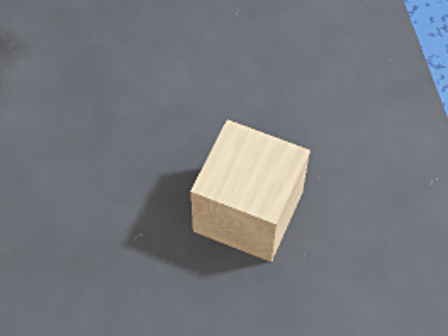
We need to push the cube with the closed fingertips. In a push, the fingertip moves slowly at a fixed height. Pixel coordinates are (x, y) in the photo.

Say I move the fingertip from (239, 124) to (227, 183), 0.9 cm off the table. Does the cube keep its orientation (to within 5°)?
No
